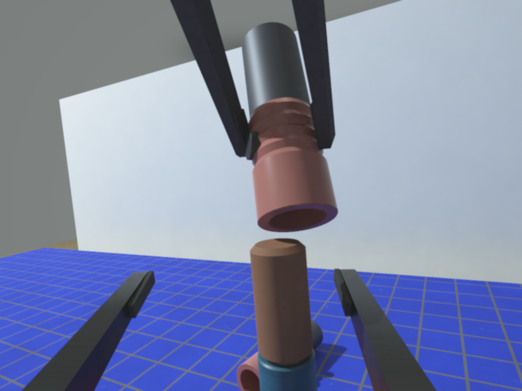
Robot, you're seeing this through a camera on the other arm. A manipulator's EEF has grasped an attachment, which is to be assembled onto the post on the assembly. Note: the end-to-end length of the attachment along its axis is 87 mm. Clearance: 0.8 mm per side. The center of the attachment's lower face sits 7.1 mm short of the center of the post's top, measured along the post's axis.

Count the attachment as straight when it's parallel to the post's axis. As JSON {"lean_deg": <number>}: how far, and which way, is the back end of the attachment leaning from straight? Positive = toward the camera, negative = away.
{"lean_deg": -28}
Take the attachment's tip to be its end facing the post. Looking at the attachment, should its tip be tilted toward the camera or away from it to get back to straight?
away
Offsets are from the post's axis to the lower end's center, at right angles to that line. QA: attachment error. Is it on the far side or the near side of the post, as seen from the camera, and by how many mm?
Far side, 4.5 mm
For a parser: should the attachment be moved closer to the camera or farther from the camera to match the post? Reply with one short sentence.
It should be moved closer to the camera.
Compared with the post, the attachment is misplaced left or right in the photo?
Right
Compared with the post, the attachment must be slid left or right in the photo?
Left
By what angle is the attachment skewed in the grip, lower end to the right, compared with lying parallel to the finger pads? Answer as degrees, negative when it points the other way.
+13
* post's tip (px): [277, 243]
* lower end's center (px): [297, 219]
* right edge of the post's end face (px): [299, 241]
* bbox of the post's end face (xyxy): [255, 238, 299, 248]
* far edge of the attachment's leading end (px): [298, 231]
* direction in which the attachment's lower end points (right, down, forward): [0.11, 0.91, -0.40]
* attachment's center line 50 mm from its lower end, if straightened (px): [287, 79]
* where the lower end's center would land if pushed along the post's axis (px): [299, 238]
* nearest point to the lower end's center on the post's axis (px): [275, 223]
